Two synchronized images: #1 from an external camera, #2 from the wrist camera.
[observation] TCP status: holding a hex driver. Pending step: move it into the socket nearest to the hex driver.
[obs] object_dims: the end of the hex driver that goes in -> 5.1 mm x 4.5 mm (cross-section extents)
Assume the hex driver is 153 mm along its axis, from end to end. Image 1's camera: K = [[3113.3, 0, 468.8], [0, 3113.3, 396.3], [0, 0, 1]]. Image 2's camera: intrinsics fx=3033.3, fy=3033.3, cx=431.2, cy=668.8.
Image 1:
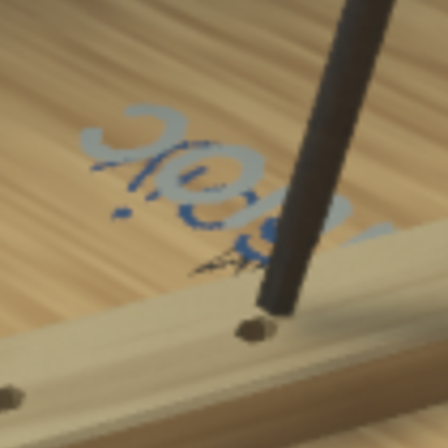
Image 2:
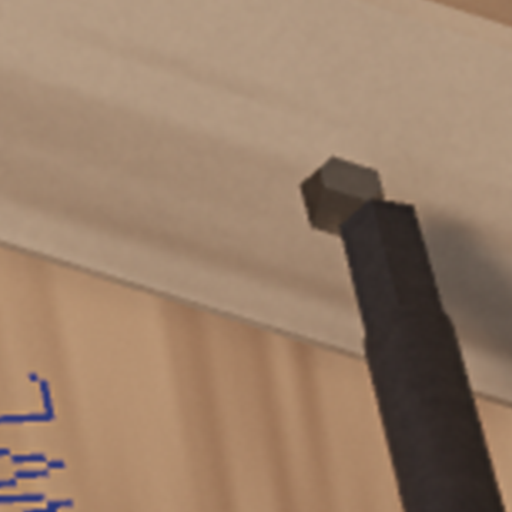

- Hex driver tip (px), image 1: [275, 306]
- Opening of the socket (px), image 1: [256, 329]
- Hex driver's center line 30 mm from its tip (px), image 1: [342, 89]
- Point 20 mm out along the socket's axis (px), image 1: [234, 180]
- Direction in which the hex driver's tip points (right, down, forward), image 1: [-0.28, 0.75, 0.59]
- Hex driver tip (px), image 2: [380, 229]
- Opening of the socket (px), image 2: [344, 199]
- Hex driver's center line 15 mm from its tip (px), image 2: [424, 398]
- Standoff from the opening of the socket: 2.5 mm
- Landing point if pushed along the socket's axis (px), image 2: [385, 212]
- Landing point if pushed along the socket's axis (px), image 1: [277, 324]

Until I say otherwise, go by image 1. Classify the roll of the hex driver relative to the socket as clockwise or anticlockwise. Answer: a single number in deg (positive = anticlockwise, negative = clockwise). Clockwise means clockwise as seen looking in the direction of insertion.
0

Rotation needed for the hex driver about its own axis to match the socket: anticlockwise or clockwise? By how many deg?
0 deg

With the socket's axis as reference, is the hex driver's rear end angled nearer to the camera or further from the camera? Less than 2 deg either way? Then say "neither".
Nearer

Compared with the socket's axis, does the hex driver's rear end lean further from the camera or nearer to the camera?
Nearer

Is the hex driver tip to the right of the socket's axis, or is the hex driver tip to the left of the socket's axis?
Right

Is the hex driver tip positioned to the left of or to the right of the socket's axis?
Right
